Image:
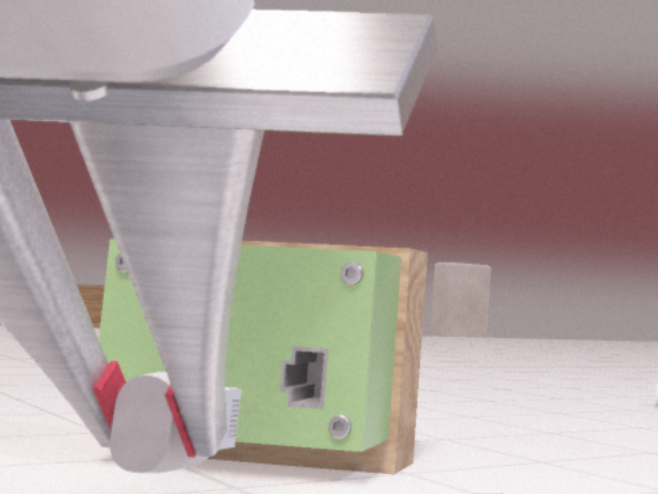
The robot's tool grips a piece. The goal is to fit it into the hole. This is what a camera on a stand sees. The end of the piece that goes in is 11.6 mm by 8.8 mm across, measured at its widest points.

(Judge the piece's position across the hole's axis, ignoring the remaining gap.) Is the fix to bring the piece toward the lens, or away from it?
Toward the lens, 6.1 mm.

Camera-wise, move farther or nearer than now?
Nearer

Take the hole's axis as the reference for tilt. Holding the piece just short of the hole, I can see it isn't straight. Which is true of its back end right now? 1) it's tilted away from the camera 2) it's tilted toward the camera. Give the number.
2

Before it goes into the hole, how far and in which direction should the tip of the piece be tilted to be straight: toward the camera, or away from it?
2° toward the camera

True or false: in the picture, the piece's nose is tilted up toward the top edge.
False

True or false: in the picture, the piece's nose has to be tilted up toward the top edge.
True
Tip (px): [223, 416]
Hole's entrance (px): [307, 377]
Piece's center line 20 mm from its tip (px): [178, 420]
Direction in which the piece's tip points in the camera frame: [0.12, 0.21, 0.97]
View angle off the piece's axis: 23°
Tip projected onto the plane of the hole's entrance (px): [287, 401]
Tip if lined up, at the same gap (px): [247, 388]
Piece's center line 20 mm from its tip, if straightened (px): [175, 427]
